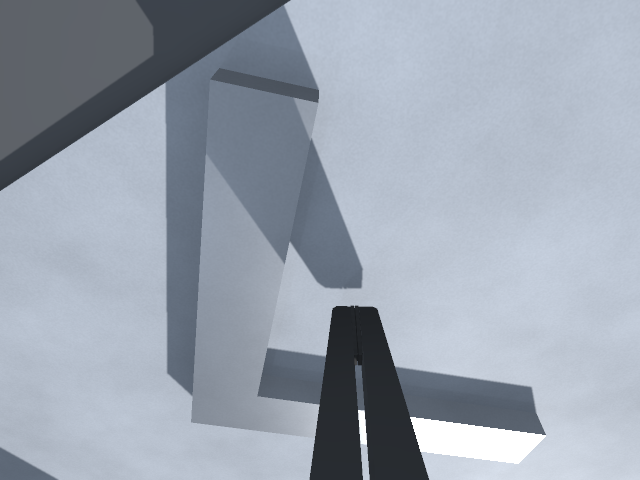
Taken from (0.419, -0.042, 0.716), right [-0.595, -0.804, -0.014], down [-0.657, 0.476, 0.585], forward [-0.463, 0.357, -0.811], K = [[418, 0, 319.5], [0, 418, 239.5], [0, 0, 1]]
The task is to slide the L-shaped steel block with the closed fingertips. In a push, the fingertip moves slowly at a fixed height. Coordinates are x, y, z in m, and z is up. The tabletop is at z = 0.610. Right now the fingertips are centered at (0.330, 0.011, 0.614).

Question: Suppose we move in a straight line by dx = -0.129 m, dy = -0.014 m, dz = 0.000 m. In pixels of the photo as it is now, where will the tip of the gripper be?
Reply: (530, 456)

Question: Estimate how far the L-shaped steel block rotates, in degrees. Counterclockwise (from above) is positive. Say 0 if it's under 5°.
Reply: -12
